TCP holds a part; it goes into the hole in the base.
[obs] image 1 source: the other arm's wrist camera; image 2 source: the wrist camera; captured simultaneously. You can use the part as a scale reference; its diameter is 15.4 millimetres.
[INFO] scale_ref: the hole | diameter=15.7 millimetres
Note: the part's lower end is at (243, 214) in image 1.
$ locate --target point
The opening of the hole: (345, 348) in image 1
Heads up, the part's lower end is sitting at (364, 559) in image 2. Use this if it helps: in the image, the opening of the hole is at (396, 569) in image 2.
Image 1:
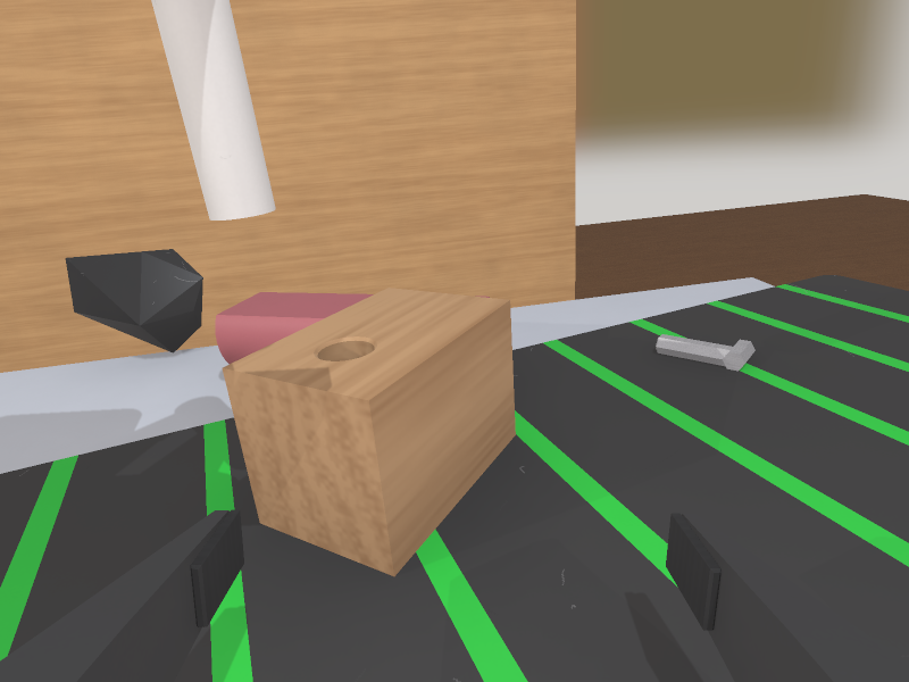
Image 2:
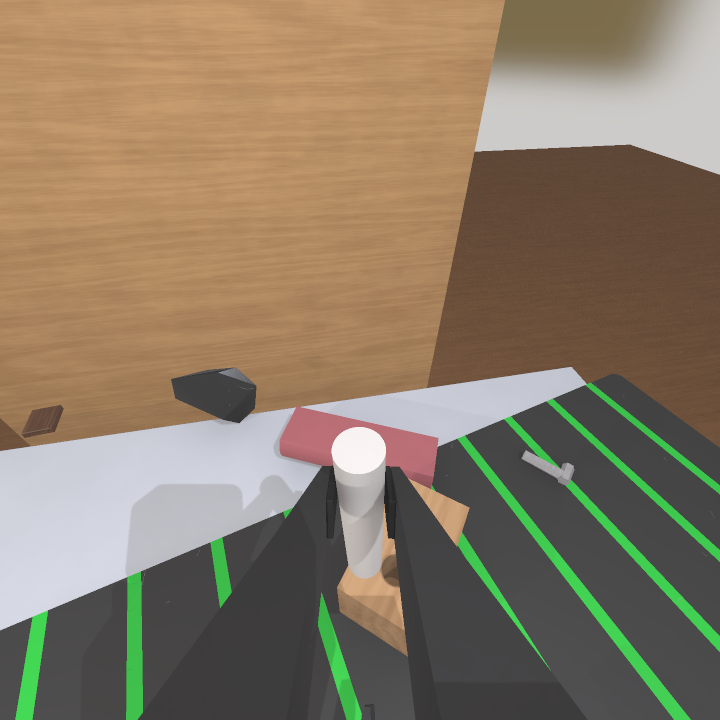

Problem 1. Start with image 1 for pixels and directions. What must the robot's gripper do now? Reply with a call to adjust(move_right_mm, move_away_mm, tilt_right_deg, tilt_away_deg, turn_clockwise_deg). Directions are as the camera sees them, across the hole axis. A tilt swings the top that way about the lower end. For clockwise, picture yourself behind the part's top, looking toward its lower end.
adjust(19.3, 1.8, 2, -1, 0)
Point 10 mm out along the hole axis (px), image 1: (340, 314)
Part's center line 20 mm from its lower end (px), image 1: (221, 126)
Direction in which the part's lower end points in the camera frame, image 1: [0.11, 0.92, 0.37]
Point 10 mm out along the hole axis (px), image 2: (397, 562)
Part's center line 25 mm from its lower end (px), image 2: (363, 537)
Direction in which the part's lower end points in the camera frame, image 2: [0.03, 0.73, 0.68]
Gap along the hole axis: 39.5 mm
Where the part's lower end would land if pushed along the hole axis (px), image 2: (363, 585)
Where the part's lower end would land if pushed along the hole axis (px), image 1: (274, 363)
